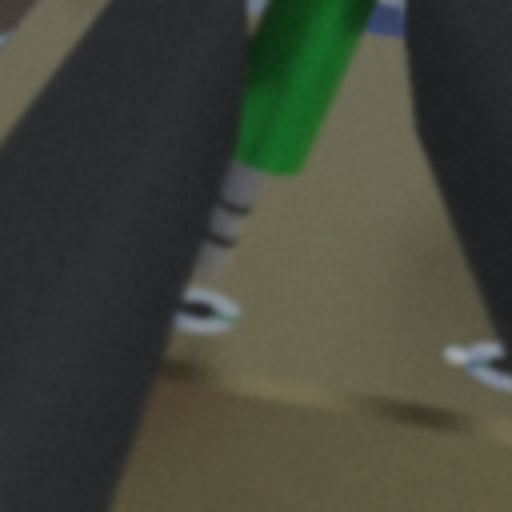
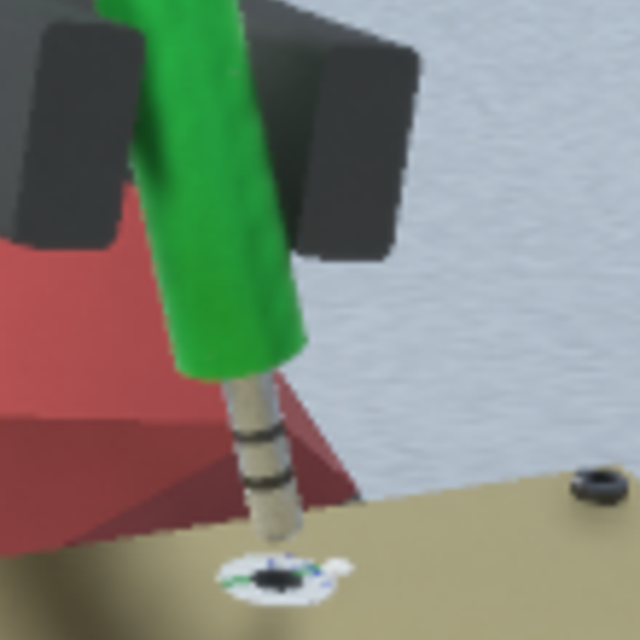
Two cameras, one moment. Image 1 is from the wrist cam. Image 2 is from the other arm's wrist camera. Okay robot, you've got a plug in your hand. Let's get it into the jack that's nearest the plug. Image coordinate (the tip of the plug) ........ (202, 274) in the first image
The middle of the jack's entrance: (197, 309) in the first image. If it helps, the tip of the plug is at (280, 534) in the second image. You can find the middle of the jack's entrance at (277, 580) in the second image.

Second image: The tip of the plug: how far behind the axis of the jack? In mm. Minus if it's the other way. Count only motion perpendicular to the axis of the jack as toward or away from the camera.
0
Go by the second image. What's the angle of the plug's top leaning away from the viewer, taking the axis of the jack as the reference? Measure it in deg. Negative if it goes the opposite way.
-2
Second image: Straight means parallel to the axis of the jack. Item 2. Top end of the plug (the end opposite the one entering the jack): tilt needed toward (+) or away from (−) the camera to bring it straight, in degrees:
-2°
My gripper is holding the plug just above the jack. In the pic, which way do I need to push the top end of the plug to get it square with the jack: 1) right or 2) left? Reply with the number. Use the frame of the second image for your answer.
1
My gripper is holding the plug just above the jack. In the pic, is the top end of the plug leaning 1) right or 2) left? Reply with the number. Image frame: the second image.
2
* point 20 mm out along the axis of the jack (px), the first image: (229, 102)
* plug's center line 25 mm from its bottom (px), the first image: (304, 40)
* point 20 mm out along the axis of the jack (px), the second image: (297, 311)
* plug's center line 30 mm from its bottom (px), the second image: (194, 133)
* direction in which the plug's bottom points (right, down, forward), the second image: [0.19, 0.92, 0.34]
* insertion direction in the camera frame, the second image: [-0.07, 0.94, 0.32]
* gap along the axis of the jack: 3 mm
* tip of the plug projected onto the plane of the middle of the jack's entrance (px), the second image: (277, 580)
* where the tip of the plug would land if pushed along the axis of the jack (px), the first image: (197, 310)
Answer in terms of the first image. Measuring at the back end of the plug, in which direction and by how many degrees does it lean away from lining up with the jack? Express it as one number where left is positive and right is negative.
-13°
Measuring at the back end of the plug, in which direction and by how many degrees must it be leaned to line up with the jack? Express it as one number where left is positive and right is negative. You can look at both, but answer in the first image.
+13°
